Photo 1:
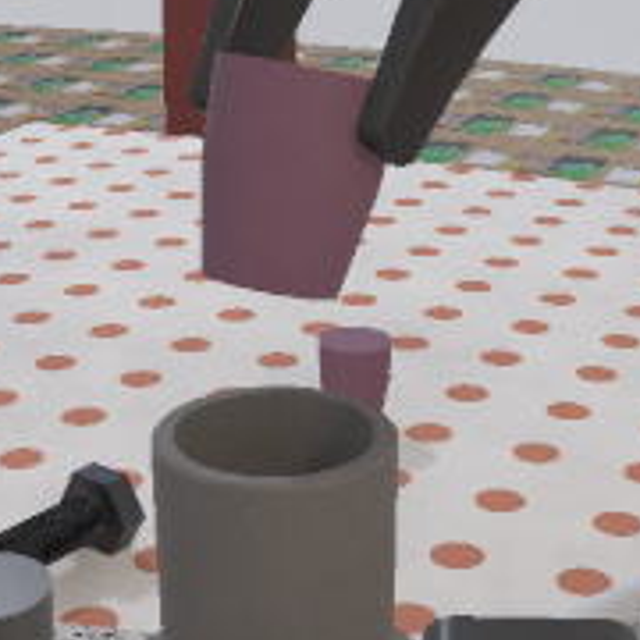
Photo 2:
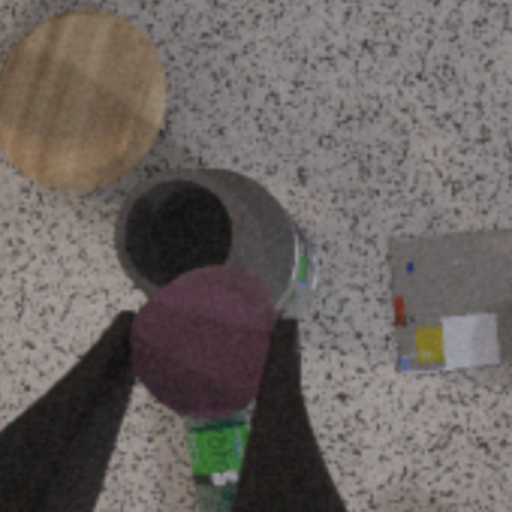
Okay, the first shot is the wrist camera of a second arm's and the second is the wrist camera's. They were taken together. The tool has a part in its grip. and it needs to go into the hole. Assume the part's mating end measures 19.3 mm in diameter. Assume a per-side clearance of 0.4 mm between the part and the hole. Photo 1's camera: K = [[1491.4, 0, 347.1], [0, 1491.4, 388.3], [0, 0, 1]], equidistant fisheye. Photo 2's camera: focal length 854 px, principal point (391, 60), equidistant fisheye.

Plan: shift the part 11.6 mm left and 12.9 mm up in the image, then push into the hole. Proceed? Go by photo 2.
No. Swing the part's rear end 17° up in the image, pivoting on its leading end. Then make that move, and push it straight in.
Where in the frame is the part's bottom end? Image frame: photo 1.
(268, 285)
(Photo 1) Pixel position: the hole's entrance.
(274, 432)
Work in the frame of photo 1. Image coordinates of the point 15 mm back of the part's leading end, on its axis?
(295, 147)
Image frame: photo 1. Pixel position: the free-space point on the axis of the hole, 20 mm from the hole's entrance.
(272, 237)
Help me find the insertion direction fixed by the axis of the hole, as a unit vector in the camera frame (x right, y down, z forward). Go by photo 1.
[-0.01, 0.92, 0.39]
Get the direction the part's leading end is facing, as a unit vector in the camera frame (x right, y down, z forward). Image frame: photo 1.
[-0.19, 0.97, 0.17]
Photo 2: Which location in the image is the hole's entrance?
(177, 234)
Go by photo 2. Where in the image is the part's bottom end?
(230, 307)
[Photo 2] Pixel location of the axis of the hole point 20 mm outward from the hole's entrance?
(148, 221)
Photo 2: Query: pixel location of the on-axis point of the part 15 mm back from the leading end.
(211, 334)
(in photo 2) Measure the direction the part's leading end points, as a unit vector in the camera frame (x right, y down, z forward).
[0.00, 0.02, 1.00]
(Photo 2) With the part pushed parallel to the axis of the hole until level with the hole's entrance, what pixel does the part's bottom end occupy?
(239, 308)
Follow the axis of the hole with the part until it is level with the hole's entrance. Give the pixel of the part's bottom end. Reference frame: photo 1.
(269, 366)
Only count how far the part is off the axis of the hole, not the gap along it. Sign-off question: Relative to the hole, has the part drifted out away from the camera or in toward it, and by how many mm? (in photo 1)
Out away from the camera, 17.3 mm
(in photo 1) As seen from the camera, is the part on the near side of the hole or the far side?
far
